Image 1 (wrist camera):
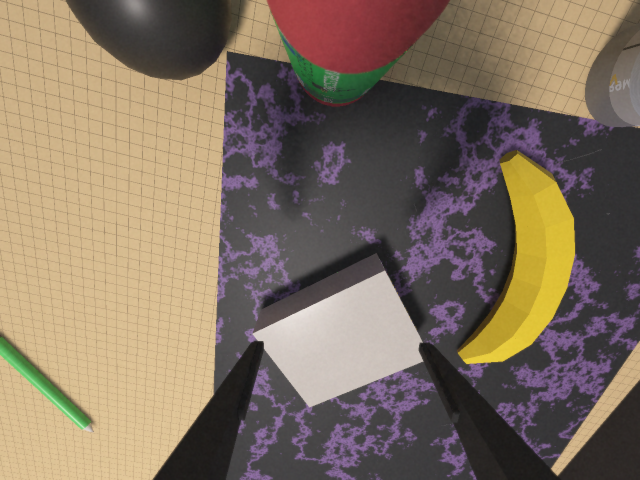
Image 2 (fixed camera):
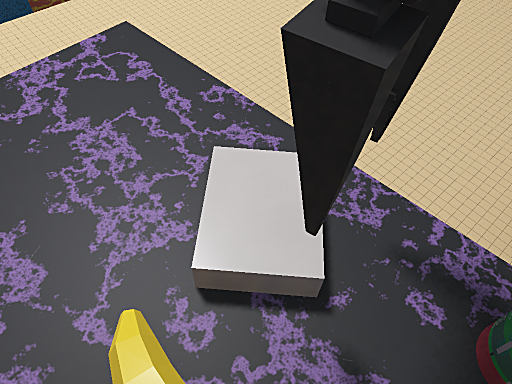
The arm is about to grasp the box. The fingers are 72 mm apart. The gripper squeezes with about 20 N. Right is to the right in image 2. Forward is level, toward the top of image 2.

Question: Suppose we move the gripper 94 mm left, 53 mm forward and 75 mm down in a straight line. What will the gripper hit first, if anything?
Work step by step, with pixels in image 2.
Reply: Path of the gripper's tip: (346, 181) to (194, 184)
Height above the table: 81 mm to 7 mm
After 94 mm, a finger hits the box at (259, 152).
Answer: The box
